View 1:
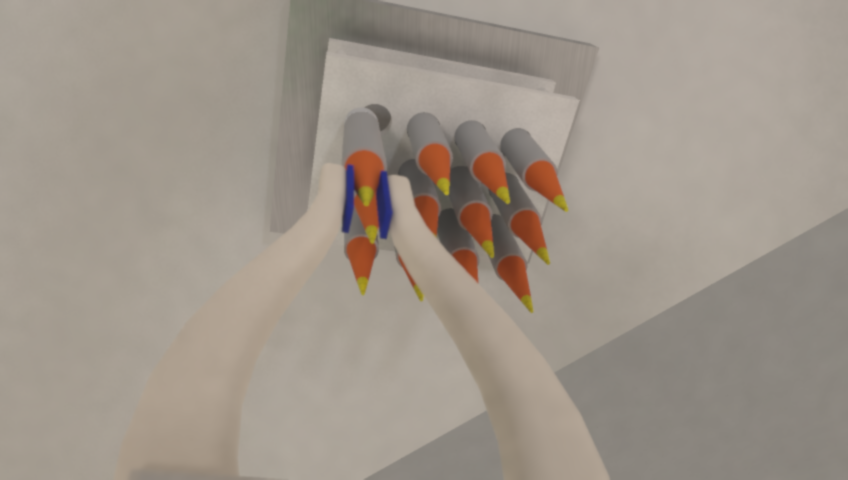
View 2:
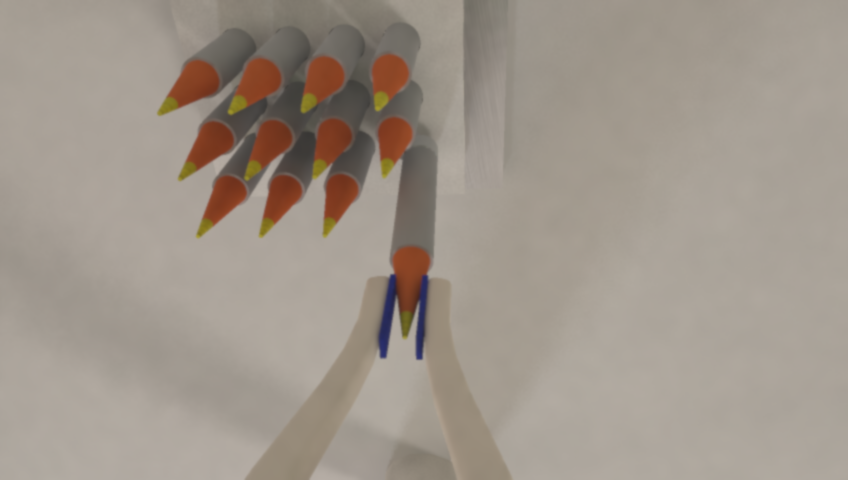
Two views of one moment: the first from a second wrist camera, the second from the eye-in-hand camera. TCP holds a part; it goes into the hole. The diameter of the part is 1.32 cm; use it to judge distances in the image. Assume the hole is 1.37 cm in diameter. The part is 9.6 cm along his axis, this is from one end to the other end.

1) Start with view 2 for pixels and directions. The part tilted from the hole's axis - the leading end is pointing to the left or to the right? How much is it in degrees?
Left, 2°
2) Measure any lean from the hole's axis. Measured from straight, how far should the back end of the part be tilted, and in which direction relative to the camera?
5°, toward the camera
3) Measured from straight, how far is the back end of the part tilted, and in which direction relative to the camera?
5°, away from the camera
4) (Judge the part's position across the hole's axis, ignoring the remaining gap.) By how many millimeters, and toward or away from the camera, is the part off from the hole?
2 mm toward the camera.
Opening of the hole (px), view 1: [374, 120]
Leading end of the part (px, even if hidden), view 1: [361, 123]
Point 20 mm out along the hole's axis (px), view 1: [376, 136]
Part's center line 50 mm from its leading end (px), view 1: [363, 155]
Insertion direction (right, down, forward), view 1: [-0.11, -0.47, 0.87]
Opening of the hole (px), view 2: [408, 145]
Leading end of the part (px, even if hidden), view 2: [421, 148]
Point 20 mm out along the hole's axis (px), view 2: [403, 168]
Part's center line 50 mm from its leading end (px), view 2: [414, 228]
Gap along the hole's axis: 5 mm
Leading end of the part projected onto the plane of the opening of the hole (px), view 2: [422, 143]
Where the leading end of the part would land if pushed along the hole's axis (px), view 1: [361, 120]
